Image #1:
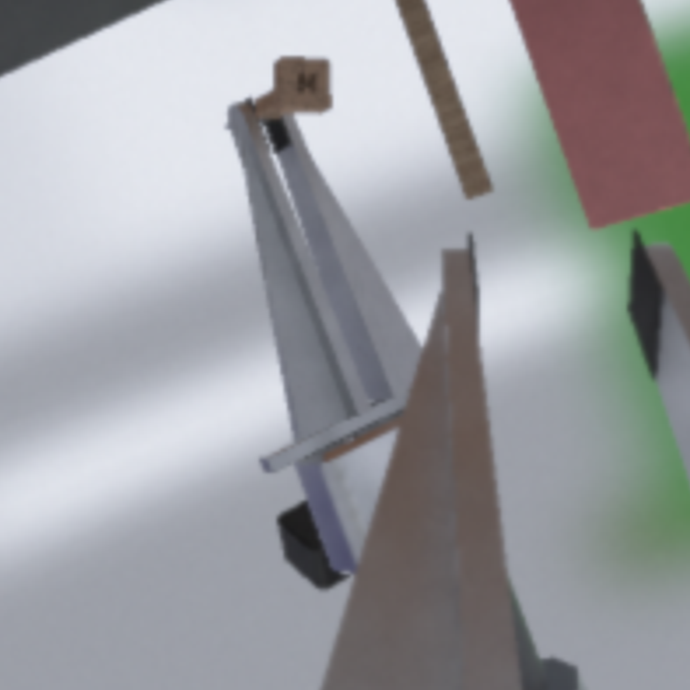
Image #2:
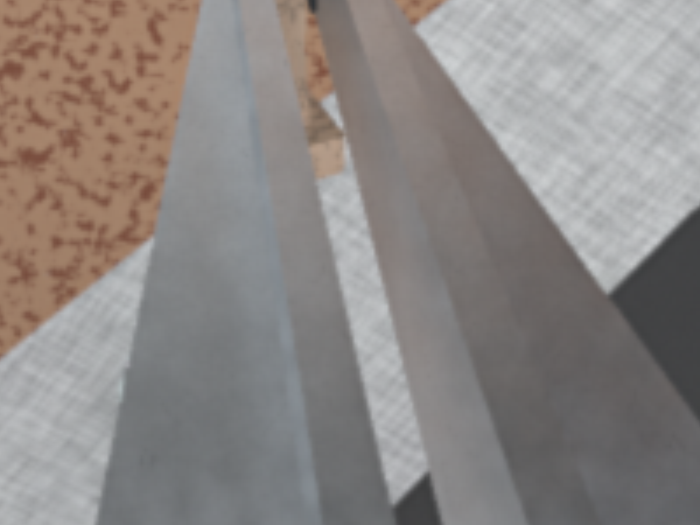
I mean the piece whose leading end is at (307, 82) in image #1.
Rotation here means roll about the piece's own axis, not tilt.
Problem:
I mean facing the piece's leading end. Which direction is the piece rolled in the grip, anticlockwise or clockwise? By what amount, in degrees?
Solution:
clockwise, 18°
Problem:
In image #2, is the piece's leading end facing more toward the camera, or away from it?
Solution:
away
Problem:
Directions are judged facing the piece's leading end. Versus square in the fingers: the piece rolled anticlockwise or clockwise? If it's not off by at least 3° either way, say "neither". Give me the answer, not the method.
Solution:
clockwise
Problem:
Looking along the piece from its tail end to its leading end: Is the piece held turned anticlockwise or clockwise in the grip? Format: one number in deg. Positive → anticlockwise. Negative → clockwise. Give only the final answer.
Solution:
18
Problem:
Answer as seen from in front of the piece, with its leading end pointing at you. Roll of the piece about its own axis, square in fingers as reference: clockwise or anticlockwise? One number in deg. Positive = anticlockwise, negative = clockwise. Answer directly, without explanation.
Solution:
-18
